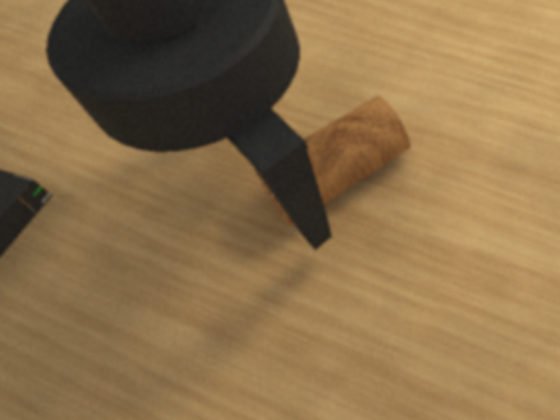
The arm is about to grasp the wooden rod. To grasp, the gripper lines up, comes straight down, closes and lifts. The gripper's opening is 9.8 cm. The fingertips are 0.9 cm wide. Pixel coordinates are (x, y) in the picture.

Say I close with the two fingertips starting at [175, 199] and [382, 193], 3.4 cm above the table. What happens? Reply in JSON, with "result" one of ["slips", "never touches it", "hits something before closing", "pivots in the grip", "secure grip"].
{"result": "never touches it"}
